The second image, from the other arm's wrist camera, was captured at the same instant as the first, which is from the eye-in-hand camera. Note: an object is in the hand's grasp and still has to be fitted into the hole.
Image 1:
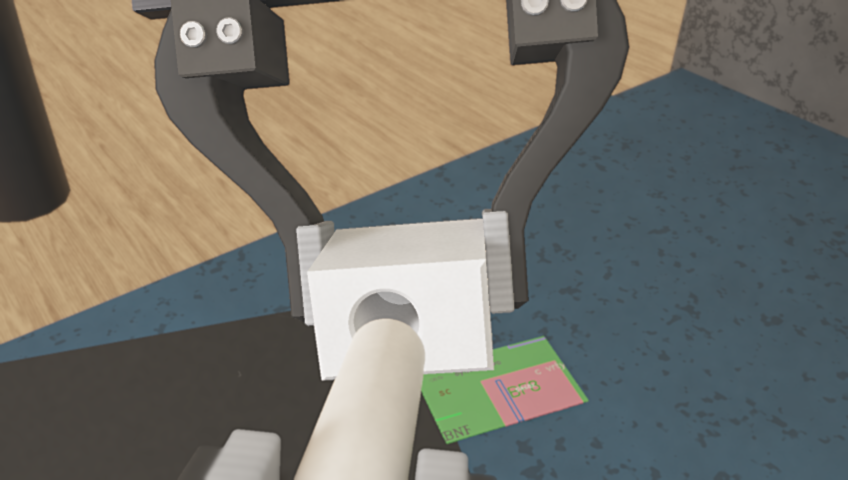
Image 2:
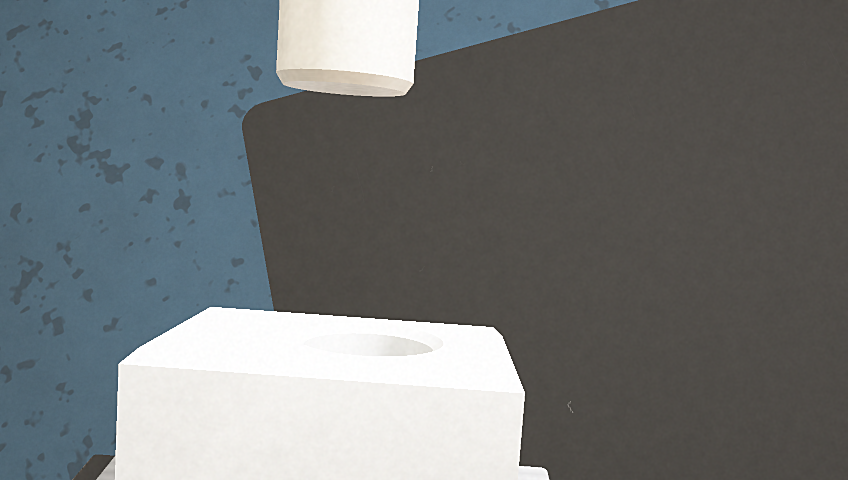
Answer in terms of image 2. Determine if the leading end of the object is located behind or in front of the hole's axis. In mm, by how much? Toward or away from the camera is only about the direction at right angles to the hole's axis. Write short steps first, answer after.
Image 2: tip at [344, 89], hole at [369, 338]
Image 1: tip at [387, 352], hole at [386, 324]
Let g be the gap along the axis, d the offset away from image 2's camera, and s the offset to the right in image 2
s ≈ -4.0 mm
In image 2 it looks 23.8 mm out along the axis: 0.98 g + 0.22 d + 0.01 s = 23.8
In image 1 it looks 4.6 mm out along the axis: 0.38 g + 0.82 d + 0.42 s = 4.6
Solving: g = 25.2 mm, d = -4.0 mm
Answer: In front, 4.0 mm

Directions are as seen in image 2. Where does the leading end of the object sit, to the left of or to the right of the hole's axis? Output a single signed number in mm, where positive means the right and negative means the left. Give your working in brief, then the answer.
Tip at [344, 89], hole at [369, 338]
Gap along the axis ≈ 25.3 mm
Pushed straight in, it lands at [329, 345]
Its miss has a component of 39.2 px to the left
Scale that way ≈ 9.74 px/mm
Offset = 39.2 / 9.74 = 4.0 mm
Answer: -4.0

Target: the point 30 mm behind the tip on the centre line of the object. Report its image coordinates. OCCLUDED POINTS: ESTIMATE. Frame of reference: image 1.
[363, 440]

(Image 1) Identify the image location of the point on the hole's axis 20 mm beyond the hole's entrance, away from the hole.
[374, 365]

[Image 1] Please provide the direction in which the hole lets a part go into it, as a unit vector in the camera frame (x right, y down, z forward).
[0.05, -0.27, 0.96]

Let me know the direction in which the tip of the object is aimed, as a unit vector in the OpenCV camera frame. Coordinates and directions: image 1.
[0.06, -0.25, 0.97]

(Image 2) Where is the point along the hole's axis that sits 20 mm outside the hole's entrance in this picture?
[381, 148]

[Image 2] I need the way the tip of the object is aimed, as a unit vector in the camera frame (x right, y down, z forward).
[-0.07, 0.99, 0.10]

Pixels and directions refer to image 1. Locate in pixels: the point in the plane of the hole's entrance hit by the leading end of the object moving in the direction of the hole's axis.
[401, 302]

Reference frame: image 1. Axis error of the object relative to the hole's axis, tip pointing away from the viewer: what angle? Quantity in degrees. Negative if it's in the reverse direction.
1

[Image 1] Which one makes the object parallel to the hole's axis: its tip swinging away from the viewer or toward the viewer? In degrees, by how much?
Toward, 1 degree

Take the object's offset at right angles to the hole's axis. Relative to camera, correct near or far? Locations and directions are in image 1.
Far
